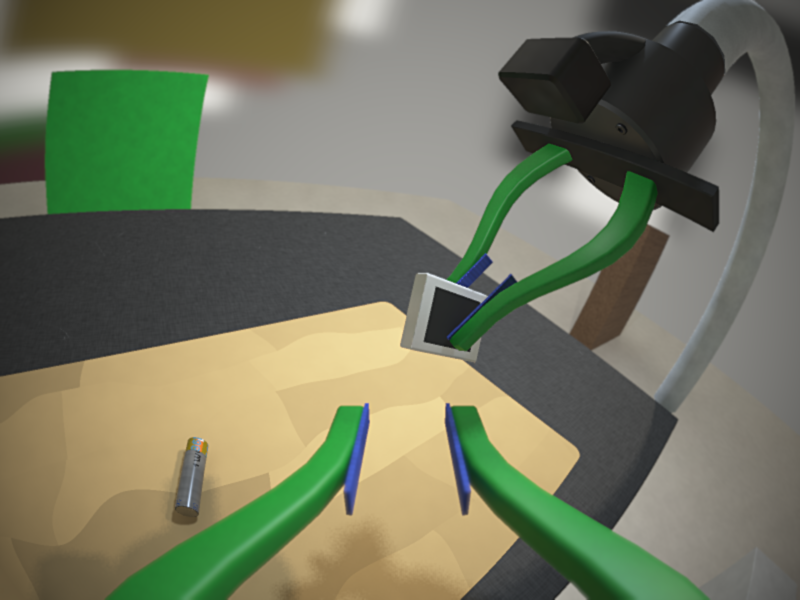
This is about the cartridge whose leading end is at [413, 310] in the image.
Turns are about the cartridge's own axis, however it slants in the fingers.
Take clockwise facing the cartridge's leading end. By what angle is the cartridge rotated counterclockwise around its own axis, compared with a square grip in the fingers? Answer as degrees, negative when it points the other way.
30
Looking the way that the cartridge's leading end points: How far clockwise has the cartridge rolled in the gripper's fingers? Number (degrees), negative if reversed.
30
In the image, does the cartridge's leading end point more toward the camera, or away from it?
Toward
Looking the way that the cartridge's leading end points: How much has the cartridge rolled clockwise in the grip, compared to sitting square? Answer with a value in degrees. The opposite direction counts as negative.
30
